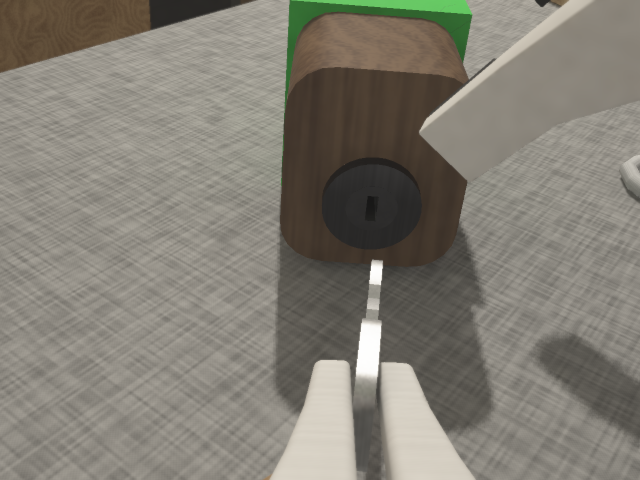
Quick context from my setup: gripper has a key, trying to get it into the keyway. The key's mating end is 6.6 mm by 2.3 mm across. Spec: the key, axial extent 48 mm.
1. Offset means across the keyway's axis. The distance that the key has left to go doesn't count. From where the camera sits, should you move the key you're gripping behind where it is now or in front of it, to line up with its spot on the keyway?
Behind
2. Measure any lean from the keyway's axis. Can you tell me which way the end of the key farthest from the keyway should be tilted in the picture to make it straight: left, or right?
Right
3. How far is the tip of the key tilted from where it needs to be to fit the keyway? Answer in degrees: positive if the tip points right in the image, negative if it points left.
+6°
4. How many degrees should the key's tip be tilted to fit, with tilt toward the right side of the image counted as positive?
-6°
